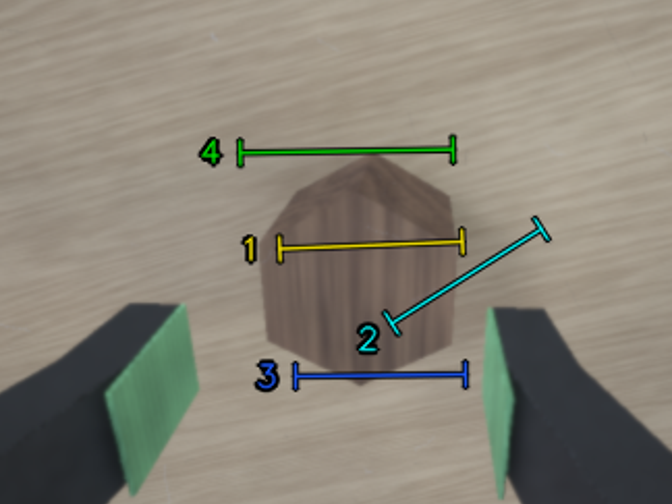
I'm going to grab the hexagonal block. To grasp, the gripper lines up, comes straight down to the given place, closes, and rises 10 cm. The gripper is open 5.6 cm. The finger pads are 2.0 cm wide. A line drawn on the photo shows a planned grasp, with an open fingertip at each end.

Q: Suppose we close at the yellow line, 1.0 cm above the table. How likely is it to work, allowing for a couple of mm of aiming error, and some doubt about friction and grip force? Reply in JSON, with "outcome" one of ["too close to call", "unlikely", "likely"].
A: {"outcome": "likely"}
